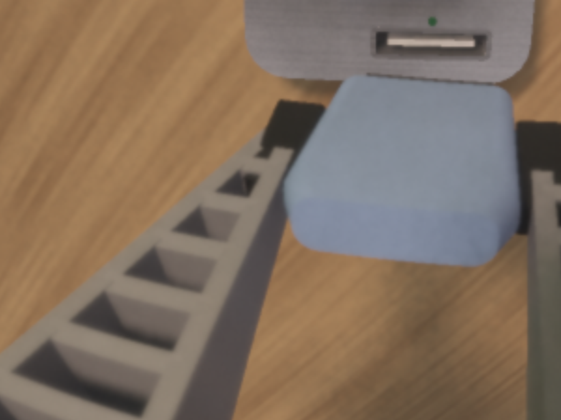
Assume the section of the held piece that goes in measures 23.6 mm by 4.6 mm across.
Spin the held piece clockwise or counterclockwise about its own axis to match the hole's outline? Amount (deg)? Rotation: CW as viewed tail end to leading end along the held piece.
0°
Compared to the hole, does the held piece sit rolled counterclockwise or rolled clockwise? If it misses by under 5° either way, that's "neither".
neither
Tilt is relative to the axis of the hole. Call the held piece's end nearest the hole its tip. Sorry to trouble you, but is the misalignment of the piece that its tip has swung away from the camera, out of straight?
Yes
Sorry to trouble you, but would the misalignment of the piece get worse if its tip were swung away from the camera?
Yes
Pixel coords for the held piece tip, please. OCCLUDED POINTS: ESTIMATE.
[429, 89]
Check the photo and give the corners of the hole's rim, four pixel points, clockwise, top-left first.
[376, 31], [487, 34], [485, 56], [375, 53]
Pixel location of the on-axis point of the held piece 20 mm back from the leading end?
[417, 134]
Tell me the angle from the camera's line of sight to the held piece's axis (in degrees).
22
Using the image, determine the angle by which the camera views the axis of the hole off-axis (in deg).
21
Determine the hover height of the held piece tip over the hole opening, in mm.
23.4
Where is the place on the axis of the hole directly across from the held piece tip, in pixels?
[437, 89]
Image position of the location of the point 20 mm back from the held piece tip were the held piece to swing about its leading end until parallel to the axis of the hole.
[435, 141]
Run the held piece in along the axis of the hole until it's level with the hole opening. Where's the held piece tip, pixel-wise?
[423, 44]
